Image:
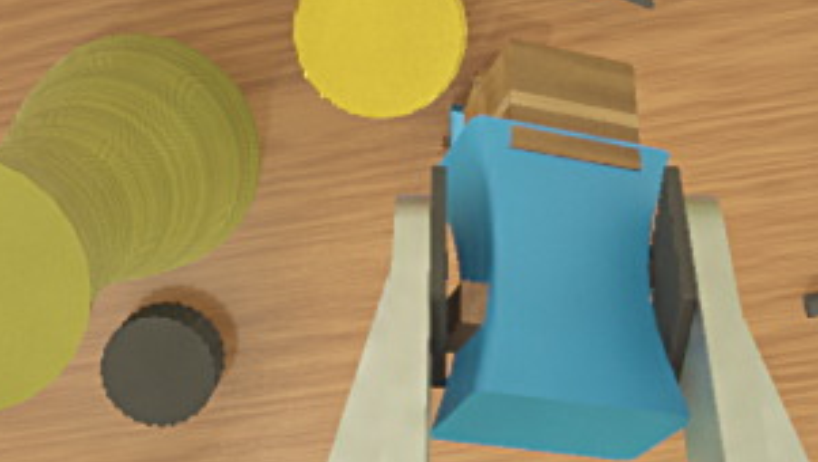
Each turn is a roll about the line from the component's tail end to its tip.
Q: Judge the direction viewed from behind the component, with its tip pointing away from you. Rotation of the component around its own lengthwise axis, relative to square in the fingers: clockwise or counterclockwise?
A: Clockwise
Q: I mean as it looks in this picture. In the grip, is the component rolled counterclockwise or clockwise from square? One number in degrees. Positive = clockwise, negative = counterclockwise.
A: +19.5
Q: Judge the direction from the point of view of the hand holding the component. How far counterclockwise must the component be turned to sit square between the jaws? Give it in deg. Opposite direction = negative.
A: +19.5
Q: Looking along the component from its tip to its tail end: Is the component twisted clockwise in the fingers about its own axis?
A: No
